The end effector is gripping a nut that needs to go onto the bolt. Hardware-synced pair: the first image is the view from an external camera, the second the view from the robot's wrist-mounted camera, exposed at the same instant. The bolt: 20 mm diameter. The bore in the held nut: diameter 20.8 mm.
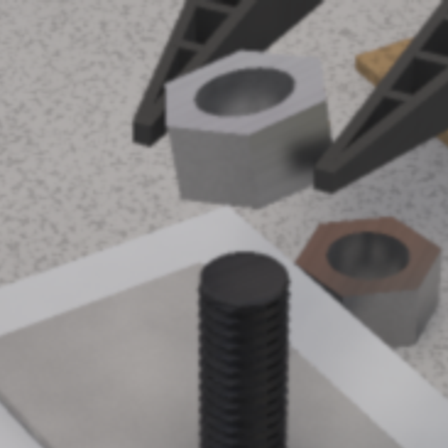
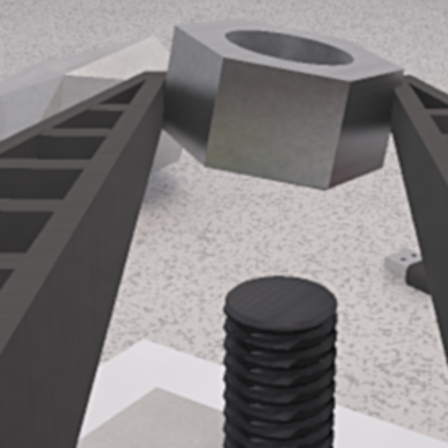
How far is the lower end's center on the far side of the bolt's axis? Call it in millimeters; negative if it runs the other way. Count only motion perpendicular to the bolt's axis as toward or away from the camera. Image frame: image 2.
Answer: -1.3

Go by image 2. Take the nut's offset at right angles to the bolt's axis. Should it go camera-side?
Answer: No.
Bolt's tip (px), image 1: (244, 275)
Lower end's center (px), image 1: (256, 166)
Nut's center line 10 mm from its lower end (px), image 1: (249, 122)
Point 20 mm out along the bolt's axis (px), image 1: (244, 195)
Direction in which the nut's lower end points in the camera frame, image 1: [0.19, 0.78, 0.60]
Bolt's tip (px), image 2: (281, 297)
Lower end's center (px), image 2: (270, 148)
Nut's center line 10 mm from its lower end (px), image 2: (281, 89)
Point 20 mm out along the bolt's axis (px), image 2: (282, 185)
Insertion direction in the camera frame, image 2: [-0.01, 0.97, 0.24]
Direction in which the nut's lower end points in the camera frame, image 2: [-0.18, 0.95, 0.24]
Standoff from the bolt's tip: 26.8 mm
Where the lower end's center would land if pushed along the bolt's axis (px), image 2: (268, 300)
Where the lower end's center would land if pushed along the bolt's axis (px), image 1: (255, 274)
